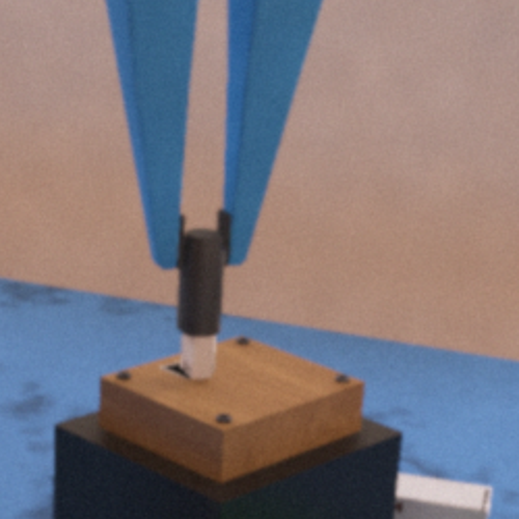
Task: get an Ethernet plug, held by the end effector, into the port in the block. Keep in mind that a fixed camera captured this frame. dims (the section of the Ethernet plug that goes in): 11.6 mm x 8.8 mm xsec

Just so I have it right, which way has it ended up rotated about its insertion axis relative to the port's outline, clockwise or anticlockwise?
Clockwise
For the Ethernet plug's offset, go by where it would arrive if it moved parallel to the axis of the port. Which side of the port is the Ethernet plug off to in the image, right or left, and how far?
Right, 4.5 mm
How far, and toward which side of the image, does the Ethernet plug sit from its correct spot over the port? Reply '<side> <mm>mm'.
right 4.5mm
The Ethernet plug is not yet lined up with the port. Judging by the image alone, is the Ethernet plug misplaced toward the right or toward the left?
Toward the right
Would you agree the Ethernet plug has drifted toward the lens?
Yes
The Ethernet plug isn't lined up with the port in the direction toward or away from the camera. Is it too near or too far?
Too near
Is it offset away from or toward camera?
Toward
